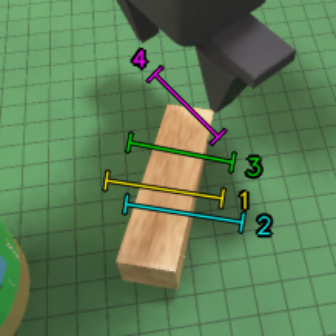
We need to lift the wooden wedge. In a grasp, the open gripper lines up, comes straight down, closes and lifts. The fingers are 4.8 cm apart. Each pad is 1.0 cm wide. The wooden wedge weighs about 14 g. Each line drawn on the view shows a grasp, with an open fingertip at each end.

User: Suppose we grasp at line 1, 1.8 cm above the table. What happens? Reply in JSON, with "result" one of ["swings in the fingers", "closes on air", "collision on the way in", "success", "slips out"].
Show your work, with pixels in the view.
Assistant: Open fingertips: (106, 180) and (222, 198)
Way in: clear.
Between the pads: nothing. They close 0.3 cm short of it.
Answer: {"result": "closes on air"}
